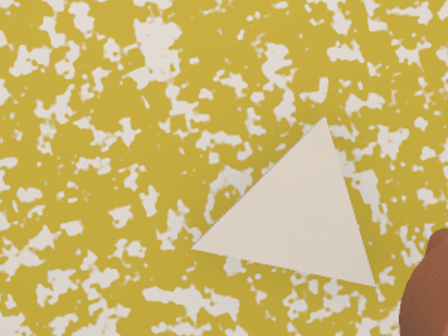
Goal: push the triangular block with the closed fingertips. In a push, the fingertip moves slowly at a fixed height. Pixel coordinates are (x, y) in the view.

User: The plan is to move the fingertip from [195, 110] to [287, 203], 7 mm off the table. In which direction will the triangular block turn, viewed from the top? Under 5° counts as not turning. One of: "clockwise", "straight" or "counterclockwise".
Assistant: straight
